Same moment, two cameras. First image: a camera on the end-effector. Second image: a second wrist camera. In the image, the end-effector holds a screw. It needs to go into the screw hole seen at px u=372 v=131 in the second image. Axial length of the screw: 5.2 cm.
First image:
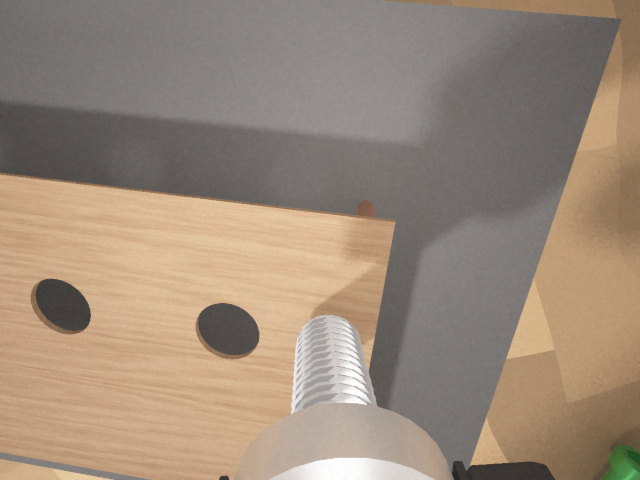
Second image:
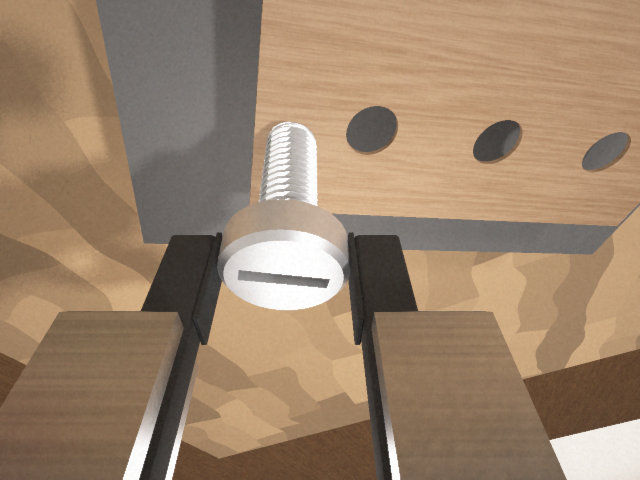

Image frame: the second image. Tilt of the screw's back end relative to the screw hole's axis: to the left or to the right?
Left

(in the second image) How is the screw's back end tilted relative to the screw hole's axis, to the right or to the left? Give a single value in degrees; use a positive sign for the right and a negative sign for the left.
-9

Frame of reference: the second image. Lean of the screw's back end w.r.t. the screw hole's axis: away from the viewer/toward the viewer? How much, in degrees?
Away, 2°

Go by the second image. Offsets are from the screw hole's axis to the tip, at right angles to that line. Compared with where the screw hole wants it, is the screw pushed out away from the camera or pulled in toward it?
Pulled in

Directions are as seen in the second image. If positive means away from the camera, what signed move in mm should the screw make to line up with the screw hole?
+9.0 mm

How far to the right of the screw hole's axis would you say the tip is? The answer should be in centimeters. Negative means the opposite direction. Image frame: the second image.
-2.56

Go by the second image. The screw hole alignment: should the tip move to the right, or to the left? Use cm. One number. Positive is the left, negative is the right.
-2.56

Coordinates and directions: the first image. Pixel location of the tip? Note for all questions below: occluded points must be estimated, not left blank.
[327, 342]

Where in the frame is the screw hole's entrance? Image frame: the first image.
[227, 332]

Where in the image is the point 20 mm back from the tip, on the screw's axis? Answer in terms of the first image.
[332, 394]

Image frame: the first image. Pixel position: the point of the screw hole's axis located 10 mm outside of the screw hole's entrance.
[213, 355]

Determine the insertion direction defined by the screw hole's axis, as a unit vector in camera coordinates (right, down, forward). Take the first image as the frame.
[0.12, -0.36, 0.93]

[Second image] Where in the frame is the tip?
[291, 142]

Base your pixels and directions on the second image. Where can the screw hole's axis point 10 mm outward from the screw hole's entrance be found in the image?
[379, 147]

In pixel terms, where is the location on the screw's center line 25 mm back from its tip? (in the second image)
[288, 196]

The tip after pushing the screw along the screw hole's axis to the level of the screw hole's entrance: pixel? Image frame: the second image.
[290, 136]

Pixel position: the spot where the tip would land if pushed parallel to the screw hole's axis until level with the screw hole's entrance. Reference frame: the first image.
[329, 333]
